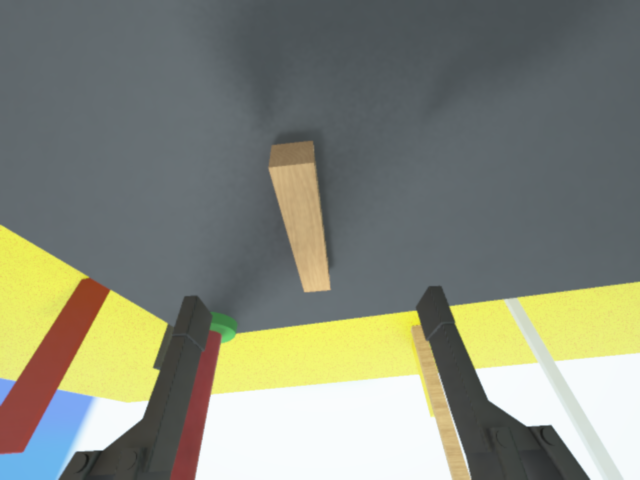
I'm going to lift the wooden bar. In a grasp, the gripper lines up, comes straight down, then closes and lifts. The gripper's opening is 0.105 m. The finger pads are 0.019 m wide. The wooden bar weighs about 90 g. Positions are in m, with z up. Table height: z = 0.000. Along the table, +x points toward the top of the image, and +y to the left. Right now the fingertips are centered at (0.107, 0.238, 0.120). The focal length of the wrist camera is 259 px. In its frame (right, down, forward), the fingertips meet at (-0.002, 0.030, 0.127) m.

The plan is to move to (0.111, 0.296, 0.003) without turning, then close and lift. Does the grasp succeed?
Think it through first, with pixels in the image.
Open fingertips: (164, 162) and (303, 158)
Their height above the table: 0.003 m
Way in: a finger hits the wooden bar at (305, 190).
Answer: No.
